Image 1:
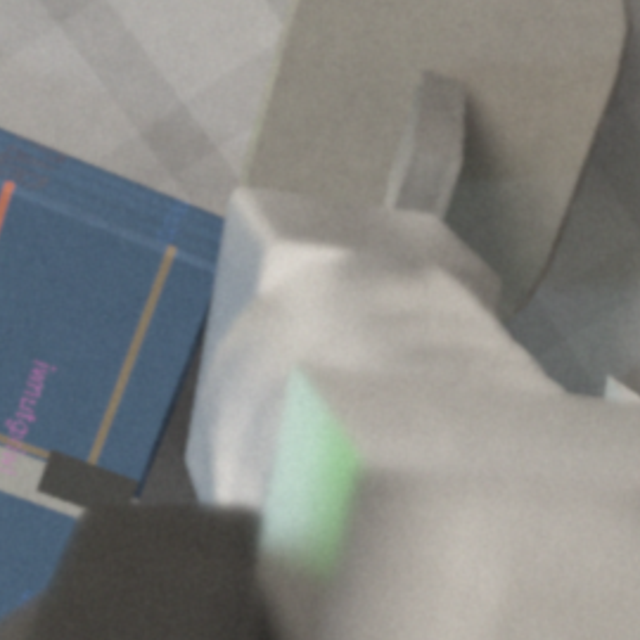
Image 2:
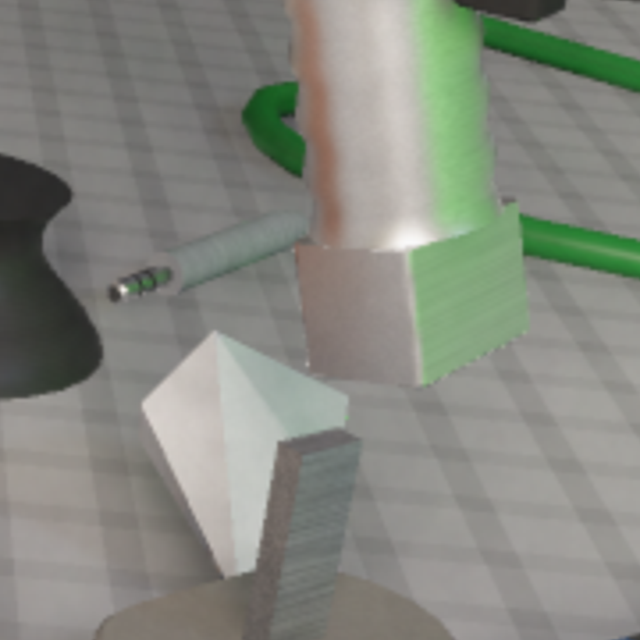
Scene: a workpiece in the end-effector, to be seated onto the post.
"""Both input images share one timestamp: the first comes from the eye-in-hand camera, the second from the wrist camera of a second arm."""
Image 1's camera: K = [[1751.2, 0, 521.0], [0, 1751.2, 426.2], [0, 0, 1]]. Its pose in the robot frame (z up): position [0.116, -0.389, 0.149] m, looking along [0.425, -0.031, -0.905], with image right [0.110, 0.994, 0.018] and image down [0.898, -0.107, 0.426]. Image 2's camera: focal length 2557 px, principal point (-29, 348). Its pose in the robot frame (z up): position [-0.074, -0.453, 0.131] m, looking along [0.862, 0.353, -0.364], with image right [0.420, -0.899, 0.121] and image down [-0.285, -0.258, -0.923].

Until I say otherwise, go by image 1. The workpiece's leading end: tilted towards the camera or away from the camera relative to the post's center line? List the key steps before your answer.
Leading end at (312, 342)
30 mm back along its center line: (432, 534)
If it were straight, that would be at (256, 580)
The difference has a component of 62.1 px towards the camera
At about 17.98 px/mm, that's 62.1 / 17.98 = 3.5 mm
Its tail end leans asin(3.5 / 30) = 7° that way, so its leading end points away from the camera
So: away
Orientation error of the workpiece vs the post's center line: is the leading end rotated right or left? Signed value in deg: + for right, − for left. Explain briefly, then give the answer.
Leading end at (312, 342)
30 mm back along its center line: (432, 534)
If it were straight, that would be at (256, 580)
The difference has a component of 164.9 px right
At about 20.71 px/mm, that's 164.9 / 20.71 = 8.0 mm
Its tail end leans asin(8.0 / 30) = 15° that way, so its leading end points left
So: -15
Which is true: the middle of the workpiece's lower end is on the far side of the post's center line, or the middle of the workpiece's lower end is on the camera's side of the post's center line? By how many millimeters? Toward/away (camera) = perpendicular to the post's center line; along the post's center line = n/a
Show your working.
Image 1: leading end at (312, 342), post at (417, 214)
Image 2: leading end at (420, 353), post at (320, 440)
Let g be the gap along the axis, d the offset away from image 1's camera, and s the offset to the right in image 1
s ≈ -5.3 mm
In image 1 it looks 8.9 mm out along the axis: 0.32 g + 0.95 d + 0.07 s = 8.9
In image 2 it looks 10.1 mm out along the axis: 0.93 g + 0.32 d + 0.2 s = 10.1
Solving: g = 9.8 mm, d = 6.5 mm
So: far side, 6.5 mm
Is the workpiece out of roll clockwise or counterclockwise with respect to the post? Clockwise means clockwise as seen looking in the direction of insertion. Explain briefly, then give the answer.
Across its leading end, its midline runs from (206, 330) to (414, 354)
Matched to the post, that would run from (208, 319) to (411, 364)
So it's rolled about 6° counterclockwise
So: counterclockwise
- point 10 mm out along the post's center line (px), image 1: (411, 265)
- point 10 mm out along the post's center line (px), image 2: (338, 346)
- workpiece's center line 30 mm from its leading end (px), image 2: (386, 49)
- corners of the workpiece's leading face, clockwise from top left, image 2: (305, 376), (419, 319), (535, 330), (422, 390)
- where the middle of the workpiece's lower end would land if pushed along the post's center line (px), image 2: (402, 445)
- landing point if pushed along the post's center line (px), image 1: (325, 288)
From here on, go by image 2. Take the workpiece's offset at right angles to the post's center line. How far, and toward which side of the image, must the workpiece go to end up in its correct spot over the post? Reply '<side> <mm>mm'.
left 7.8mm
